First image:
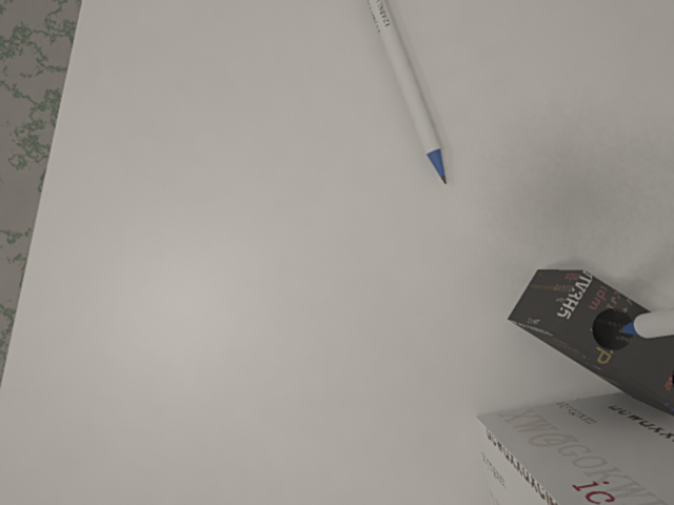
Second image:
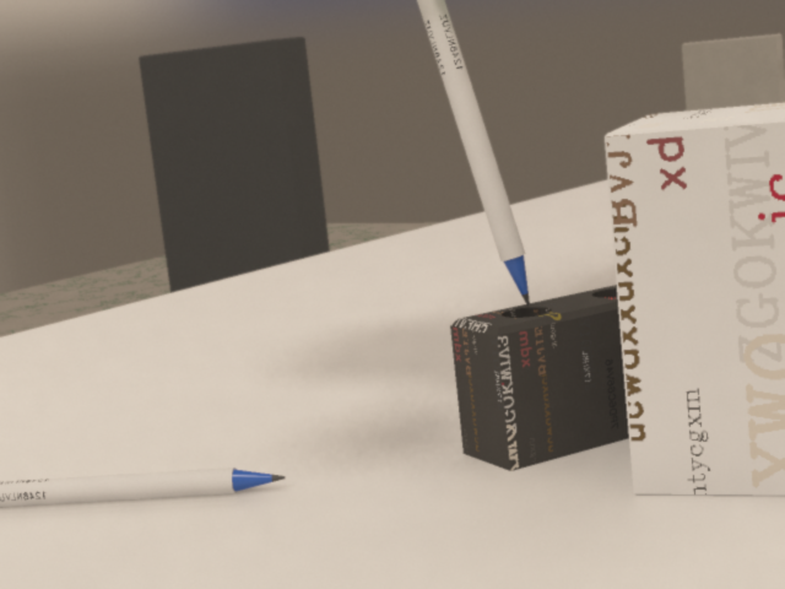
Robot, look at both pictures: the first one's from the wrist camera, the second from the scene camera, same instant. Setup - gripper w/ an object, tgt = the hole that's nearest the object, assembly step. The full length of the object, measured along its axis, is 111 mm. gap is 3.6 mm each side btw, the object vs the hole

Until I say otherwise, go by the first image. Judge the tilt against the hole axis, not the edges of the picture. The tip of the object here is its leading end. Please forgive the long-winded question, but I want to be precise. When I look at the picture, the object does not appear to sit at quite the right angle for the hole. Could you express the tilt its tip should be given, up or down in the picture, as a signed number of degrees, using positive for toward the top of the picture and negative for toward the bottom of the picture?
+13.2°
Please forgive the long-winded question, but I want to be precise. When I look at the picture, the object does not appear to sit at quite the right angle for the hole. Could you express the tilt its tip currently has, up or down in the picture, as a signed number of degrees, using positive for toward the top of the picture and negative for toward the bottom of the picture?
-13.2°
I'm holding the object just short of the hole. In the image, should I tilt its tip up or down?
Up
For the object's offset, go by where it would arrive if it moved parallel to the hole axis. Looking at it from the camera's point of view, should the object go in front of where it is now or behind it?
front
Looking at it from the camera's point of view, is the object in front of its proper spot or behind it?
behind
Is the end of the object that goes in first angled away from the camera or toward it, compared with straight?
away
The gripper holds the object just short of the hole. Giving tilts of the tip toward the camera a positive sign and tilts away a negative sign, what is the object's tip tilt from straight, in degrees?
-3.2°
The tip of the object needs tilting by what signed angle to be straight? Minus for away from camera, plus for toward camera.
+3.2°
